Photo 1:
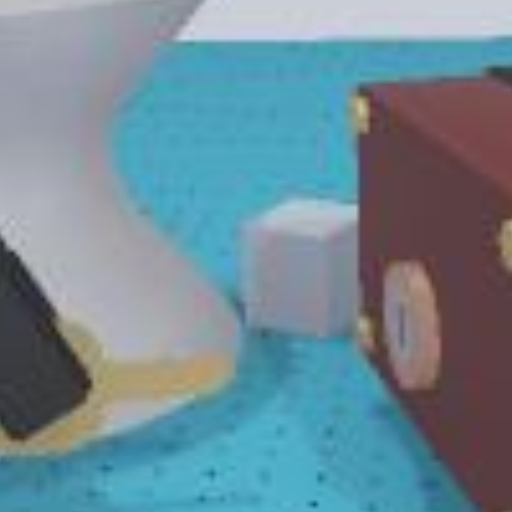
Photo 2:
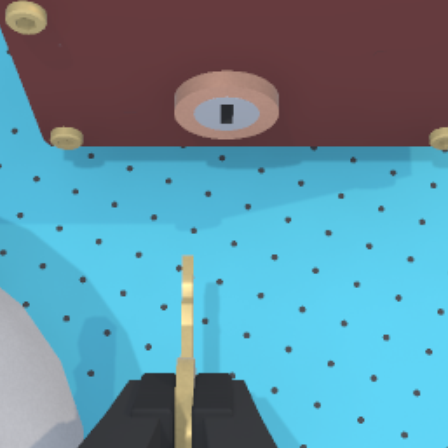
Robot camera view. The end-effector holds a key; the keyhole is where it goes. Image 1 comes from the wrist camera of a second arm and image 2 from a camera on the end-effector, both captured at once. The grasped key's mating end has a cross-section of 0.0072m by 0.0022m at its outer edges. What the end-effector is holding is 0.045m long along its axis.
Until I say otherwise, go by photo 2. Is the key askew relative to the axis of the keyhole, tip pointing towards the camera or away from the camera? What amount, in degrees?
0°

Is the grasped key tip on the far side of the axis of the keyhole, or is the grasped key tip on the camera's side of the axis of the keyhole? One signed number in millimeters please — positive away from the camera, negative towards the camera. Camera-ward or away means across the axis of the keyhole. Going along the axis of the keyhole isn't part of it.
8

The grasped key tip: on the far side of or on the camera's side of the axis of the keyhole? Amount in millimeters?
Far side, 8 mm
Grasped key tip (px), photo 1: (231,369)
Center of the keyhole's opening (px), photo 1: (400,326)
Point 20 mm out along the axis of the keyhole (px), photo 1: (282,337)
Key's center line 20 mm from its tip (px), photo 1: (115,380)
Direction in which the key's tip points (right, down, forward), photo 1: [0.99, -0.08, 0.11]
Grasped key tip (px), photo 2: (188,257)
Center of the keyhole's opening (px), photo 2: (226,114)
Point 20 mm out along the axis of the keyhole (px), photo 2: (226,206)
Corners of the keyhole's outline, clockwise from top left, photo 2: (220,104), (233,104), (232,123), (220,123)
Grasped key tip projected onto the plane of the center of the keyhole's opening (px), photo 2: (189,133)
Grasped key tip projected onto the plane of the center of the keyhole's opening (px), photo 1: (388,354)
